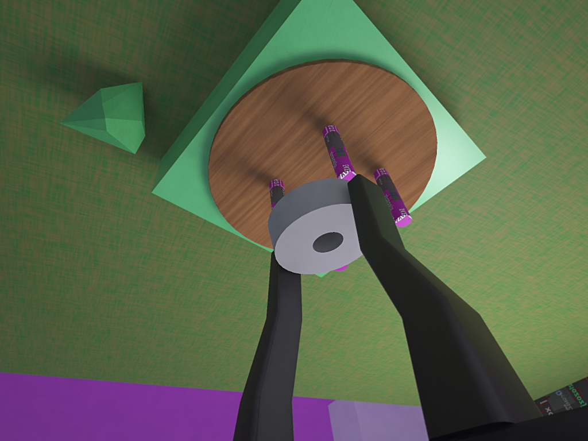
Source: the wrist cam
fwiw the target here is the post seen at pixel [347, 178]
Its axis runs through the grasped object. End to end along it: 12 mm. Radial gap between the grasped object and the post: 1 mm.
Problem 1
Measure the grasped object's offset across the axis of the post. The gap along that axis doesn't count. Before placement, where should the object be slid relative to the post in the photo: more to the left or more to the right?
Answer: It should be slid more to the right.
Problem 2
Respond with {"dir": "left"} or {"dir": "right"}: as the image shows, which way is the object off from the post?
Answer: {"dir": "left"}
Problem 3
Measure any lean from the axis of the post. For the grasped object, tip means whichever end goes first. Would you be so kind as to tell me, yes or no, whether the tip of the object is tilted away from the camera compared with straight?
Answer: No
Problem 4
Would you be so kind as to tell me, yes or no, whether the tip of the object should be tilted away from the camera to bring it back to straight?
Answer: Yes
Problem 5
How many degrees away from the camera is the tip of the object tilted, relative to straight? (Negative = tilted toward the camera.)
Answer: -7°
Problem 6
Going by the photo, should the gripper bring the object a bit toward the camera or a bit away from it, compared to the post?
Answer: A bit away from the camera, 19 mm.
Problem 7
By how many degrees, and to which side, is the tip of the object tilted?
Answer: 5° to the left
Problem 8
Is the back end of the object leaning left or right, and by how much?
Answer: Right, 5°
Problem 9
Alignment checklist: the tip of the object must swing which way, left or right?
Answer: right
